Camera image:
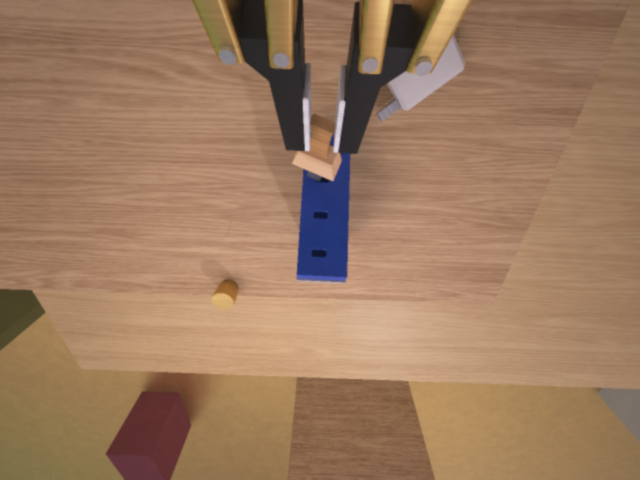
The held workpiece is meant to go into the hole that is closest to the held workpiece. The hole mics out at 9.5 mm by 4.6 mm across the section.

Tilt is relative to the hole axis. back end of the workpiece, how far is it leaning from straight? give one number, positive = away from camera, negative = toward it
-9°
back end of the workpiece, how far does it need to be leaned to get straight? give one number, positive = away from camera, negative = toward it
+9°
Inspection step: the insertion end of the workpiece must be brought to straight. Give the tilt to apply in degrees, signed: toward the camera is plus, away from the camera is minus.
9°
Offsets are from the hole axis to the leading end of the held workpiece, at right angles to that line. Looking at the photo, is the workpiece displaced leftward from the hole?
Yes
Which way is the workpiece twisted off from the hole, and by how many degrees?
Clockwise, 19°
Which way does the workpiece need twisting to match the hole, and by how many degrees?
Counterclockwise, 19°
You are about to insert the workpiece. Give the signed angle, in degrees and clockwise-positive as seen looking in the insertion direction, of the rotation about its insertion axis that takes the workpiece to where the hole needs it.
-19°
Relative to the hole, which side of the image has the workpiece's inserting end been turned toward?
Left
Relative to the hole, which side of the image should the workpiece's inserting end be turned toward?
Right
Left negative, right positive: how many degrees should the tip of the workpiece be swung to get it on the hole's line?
3°
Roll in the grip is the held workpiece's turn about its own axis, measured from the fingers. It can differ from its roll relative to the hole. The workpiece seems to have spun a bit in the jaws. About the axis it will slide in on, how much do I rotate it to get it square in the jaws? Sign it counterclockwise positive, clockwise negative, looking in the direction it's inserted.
19°
